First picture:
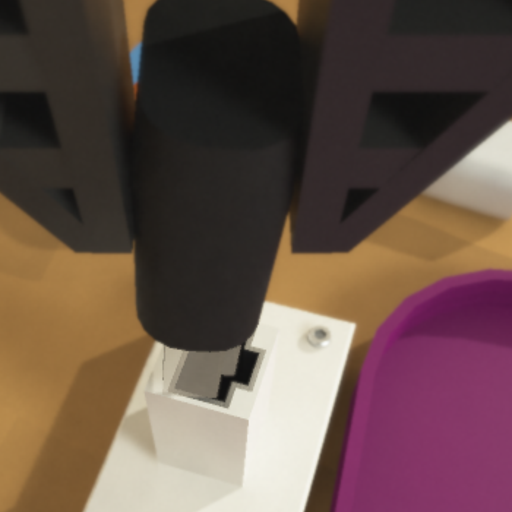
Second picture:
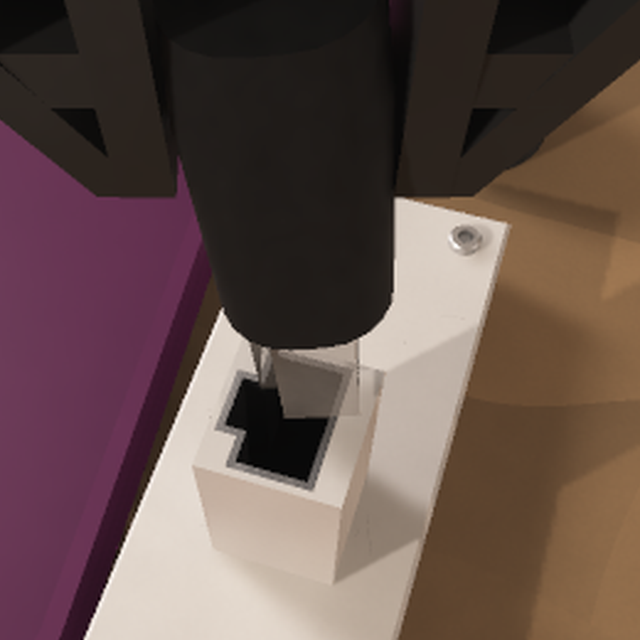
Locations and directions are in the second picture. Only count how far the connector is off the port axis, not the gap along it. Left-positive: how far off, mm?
-2.8 mm
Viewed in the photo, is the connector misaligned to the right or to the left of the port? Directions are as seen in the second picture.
Right
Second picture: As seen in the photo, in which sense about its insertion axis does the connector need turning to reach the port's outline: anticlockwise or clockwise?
clockwise
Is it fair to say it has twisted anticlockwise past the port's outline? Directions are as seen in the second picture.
Yes
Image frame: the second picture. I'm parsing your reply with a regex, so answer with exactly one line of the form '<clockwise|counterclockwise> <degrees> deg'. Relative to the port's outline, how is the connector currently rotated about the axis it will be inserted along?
counterclockwise 17 deg
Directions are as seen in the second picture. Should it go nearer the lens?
Yes
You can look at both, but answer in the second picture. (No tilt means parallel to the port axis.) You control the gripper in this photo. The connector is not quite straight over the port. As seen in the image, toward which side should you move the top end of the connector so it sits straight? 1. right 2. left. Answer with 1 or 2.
1
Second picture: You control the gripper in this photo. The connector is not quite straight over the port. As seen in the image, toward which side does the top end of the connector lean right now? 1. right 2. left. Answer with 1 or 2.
2
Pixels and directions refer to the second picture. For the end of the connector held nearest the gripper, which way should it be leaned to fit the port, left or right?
right
